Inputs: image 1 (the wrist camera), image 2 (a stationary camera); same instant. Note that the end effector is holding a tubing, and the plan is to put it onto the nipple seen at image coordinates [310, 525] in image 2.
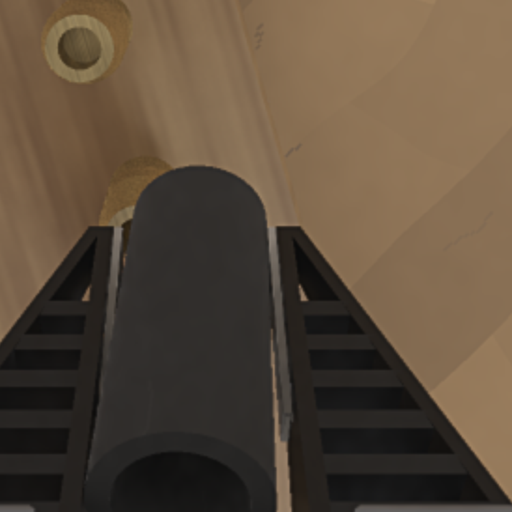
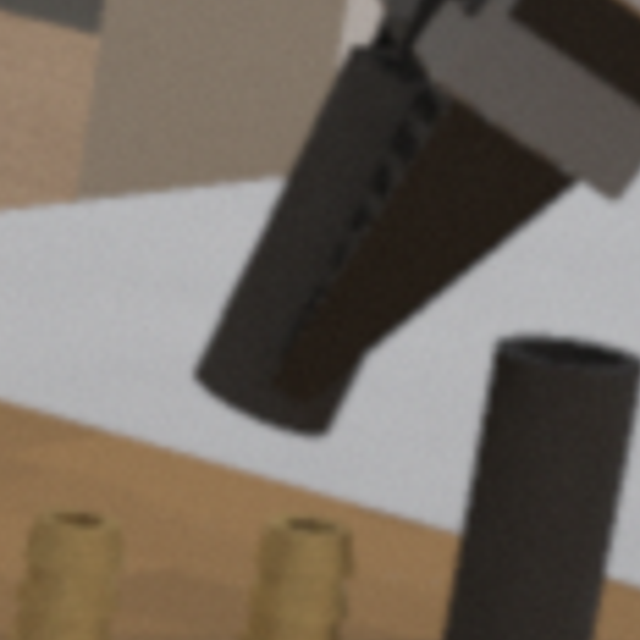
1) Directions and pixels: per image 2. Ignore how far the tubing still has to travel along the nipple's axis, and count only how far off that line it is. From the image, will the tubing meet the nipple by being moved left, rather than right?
No

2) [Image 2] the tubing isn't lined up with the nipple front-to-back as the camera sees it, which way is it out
back, away from the camera

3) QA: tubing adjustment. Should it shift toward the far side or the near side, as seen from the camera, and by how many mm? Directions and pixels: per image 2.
Near side, 7 mm

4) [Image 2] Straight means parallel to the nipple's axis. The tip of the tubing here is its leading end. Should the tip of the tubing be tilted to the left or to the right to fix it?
The tip should be tilted to the right.

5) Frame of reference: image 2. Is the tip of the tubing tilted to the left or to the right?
The tip is tilted to the left.
